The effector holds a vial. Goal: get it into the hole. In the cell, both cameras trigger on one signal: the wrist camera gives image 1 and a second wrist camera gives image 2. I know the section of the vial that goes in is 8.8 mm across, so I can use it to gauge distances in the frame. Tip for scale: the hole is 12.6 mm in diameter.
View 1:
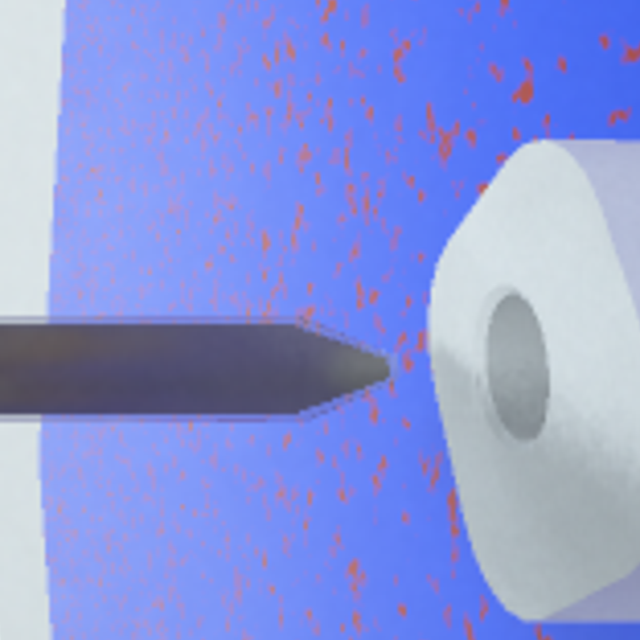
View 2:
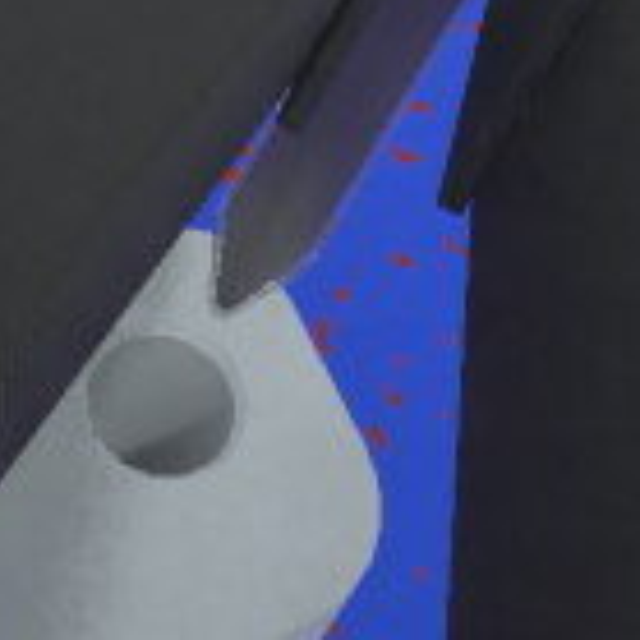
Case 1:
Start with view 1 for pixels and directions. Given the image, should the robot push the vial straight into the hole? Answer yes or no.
Yes. It's lined up and straight, so push it straight in.
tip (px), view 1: [394, 368]
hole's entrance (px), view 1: [509, 366]
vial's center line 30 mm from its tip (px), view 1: [44, 368]
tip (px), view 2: [221, 307]
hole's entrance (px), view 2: [167, 395]
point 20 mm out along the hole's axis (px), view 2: [280, 209]
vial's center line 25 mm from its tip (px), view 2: [367, 64]
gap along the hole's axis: 10.1 mm
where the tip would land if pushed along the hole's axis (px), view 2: [164, 400]
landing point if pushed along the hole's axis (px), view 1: [511, 369]
